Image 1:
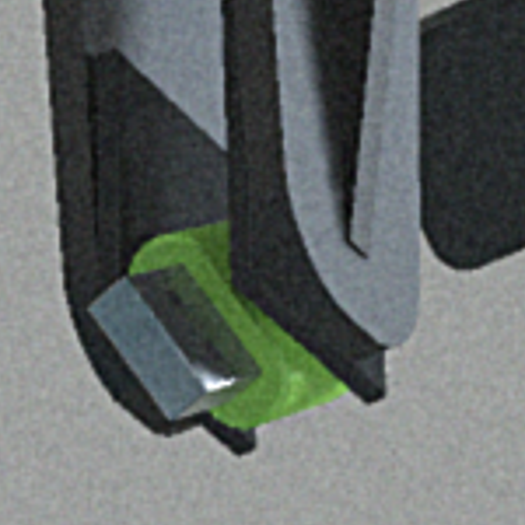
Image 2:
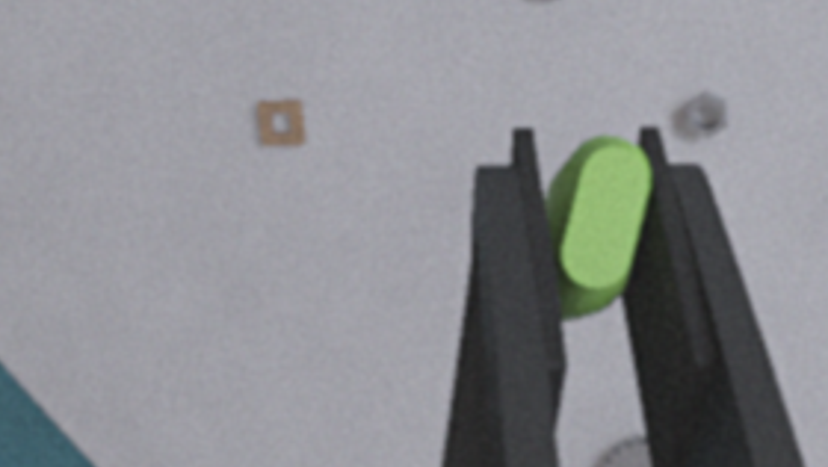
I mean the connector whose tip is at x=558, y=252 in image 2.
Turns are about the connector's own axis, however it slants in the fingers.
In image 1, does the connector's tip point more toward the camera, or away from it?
Toward

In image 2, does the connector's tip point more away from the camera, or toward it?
Away

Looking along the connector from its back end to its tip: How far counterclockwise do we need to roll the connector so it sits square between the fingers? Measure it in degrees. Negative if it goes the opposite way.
16
